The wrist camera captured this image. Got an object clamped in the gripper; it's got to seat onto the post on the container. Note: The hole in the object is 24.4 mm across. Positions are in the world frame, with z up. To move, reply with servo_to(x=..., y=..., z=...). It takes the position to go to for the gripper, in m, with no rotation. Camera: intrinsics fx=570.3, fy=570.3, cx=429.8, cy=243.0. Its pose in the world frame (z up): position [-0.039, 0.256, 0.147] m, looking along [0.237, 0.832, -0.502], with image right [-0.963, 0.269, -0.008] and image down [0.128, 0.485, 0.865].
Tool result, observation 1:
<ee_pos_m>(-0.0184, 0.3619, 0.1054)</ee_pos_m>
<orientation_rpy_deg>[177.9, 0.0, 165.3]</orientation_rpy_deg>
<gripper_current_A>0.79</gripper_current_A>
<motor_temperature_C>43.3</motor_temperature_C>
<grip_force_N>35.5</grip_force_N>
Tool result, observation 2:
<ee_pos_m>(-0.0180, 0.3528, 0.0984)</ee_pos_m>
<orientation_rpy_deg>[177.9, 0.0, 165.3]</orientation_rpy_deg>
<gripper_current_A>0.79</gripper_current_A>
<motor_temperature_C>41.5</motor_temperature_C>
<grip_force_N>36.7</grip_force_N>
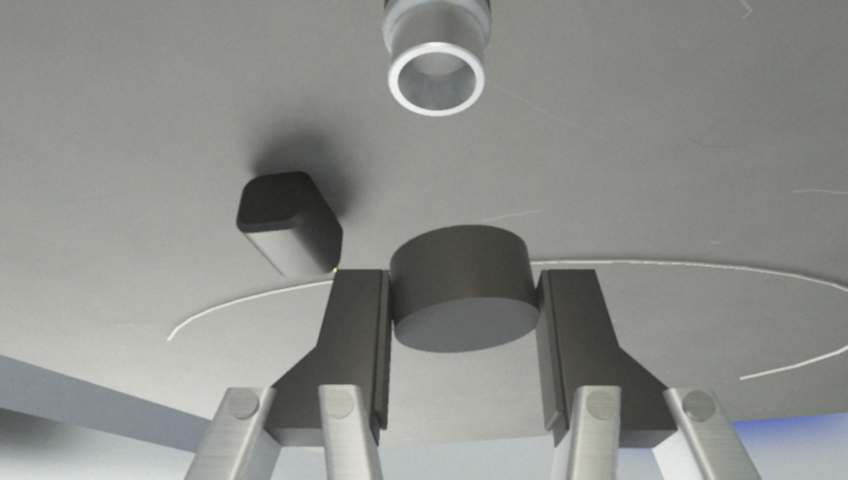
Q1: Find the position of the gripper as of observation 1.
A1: (-0.0184, 0.3619, 0.1054)

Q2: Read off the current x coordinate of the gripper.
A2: -0.0180 m
